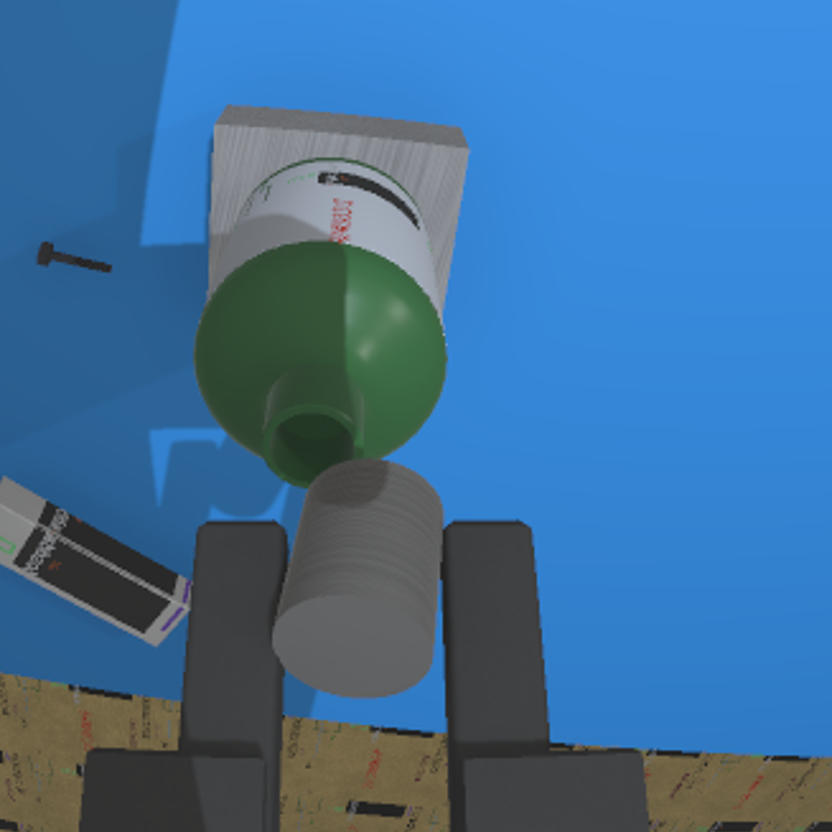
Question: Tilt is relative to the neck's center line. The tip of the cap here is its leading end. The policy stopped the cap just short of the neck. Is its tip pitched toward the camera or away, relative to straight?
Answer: Its tip is pitched toward the camera.

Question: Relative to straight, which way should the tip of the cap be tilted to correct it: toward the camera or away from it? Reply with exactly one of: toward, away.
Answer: away

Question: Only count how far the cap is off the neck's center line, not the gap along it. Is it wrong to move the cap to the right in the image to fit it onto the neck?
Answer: Yes

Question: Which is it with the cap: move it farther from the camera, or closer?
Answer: Move it farther from the camera, 3 mm.

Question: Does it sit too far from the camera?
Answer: No.

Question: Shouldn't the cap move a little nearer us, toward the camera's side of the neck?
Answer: No

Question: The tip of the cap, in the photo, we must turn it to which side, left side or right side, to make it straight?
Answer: left
